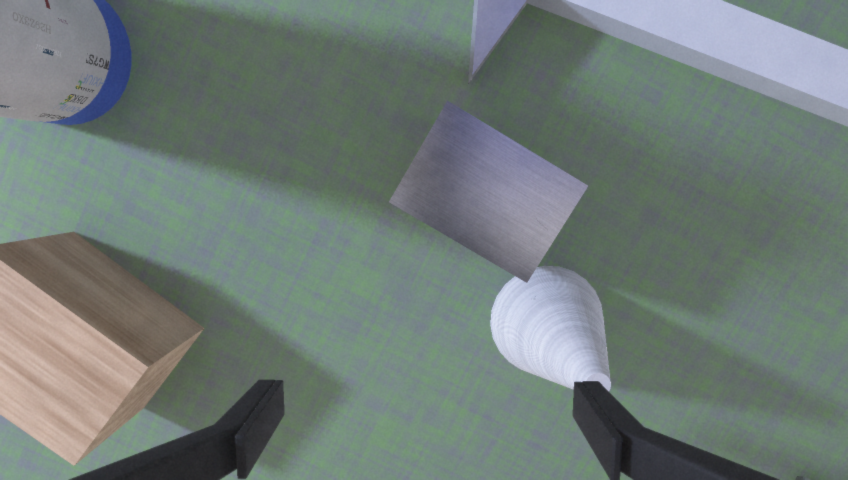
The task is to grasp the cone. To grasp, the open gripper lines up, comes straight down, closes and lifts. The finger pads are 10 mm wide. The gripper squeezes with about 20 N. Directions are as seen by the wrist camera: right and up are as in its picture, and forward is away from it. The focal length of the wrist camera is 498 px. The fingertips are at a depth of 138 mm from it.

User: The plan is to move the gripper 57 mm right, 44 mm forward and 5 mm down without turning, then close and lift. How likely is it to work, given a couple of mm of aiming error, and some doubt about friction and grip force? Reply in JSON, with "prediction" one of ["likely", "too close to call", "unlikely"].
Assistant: {"prediction": "likely"}

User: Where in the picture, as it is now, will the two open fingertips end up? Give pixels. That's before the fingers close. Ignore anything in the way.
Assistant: [473, 372] and [692, 373]

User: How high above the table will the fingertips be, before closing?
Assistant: 54 mm
